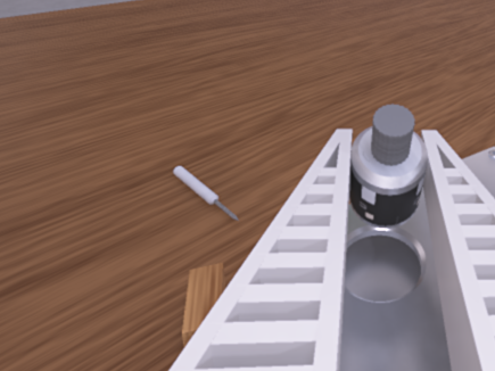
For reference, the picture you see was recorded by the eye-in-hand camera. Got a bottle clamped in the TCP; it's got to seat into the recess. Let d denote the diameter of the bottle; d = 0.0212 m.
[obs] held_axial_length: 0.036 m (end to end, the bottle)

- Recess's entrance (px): [380, 259]
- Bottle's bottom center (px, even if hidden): [384, 198]
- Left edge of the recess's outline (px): [338, 257]
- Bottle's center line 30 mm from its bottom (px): [392, 135]
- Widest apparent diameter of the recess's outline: 84 px
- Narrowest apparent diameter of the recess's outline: 71 px
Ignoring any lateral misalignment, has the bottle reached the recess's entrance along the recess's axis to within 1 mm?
No
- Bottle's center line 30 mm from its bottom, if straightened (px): [389, 112]
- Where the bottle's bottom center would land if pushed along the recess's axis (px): [381, 233]
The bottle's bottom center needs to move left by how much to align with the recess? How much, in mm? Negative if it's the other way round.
0.0
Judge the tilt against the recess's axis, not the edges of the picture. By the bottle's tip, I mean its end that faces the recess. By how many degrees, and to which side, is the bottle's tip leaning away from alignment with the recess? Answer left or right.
2 degrees, left
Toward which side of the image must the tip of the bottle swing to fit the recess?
Right
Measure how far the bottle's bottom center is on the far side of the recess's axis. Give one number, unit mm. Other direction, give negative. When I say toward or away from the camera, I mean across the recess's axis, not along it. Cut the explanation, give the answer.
+9.9
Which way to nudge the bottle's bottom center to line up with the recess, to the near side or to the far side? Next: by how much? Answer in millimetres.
Near side, 9.9 mm
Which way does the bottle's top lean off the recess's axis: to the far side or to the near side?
Near side
